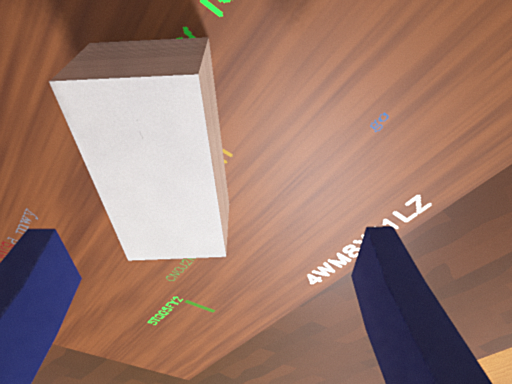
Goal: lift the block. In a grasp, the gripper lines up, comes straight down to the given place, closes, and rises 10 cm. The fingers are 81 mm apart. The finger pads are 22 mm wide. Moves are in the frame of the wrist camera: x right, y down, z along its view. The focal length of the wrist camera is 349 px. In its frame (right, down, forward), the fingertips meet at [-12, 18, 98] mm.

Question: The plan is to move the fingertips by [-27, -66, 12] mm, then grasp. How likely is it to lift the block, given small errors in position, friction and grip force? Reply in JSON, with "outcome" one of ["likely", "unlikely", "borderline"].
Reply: {"outcome": "borderline"}

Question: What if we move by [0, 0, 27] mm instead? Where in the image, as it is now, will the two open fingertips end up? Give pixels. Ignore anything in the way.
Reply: [110, 241] and [336, 240]

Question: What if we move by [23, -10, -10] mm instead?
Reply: [142, 223] and [461, 221]

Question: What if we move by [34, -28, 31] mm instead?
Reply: [206, 165] and [424, 164]

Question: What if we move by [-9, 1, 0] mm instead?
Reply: [39, 258] and [327, 256]

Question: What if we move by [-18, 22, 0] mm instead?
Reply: [4, 333] and [293, 330]

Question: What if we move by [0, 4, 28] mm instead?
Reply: [111, 251] and [335, 249]

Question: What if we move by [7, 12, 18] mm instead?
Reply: [119, 282] and [362, 280]

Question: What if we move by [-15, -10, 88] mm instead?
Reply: [130, 206] and [282, 205]
